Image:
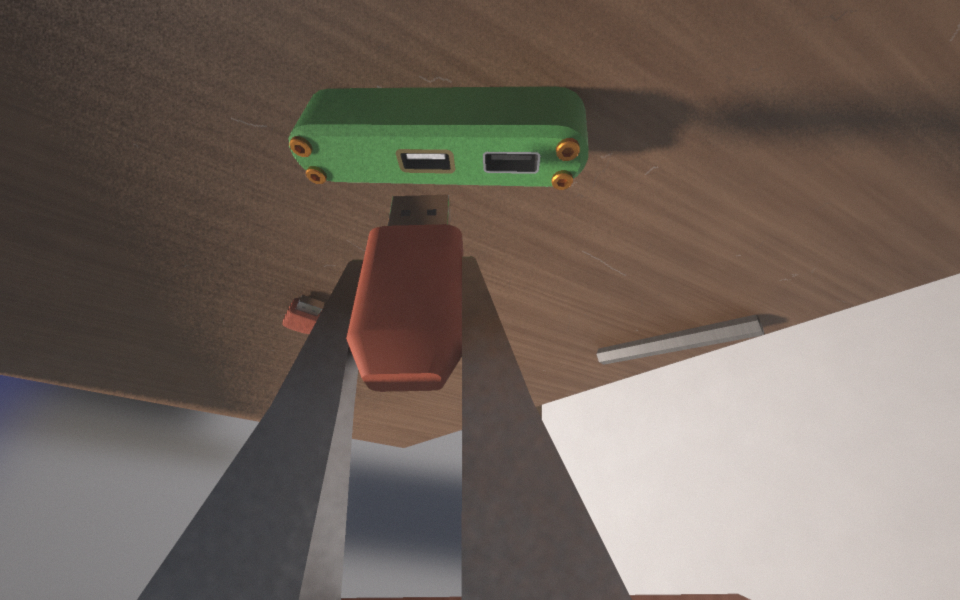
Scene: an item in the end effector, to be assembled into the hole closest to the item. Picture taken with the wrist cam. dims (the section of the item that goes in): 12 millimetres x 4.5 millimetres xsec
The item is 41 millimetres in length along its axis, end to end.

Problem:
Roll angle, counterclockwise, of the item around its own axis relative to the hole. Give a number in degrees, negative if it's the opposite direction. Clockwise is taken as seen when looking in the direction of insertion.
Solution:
-2
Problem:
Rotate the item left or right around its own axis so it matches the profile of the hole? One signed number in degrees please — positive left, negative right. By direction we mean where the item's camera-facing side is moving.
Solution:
2
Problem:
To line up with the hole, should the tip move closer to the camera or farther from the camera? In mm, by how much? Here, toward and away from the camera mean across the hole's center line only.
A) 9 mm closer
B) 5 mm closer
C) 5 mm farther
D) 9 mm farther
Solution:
C
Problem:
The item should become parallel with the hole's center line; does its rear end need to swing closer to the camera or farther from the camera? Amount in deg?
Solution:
farther, 7 deg
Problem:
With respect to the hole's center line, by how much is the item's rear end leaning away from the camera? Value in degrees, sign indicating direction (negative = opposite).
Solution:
-7
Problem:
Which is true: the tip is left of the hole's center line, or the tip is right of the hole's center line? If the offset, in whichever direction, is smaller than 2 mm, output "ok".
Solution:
ok
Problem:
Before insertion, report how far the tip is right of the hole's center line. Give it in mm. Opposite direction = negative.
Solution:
2
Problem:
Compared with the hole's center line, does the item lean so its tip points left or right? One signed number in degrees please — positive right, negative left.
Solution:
-5
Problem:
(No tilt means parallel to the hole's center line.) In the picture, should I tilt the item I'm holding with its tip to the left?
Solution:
No
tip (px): (422, 202)
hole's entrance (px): (425, 161)
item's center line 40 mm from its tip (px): (404, 377)
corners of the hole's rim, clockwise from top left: (399, 153), (448, 153), (451, 169), (404, 168)
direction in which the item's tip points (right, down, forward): [-0.01, -0.81, 0.58]
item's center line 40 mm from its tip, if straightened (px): (376, 383)
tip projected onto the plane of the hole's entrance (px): (435, 149)
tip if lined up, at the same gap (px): (411, 214)
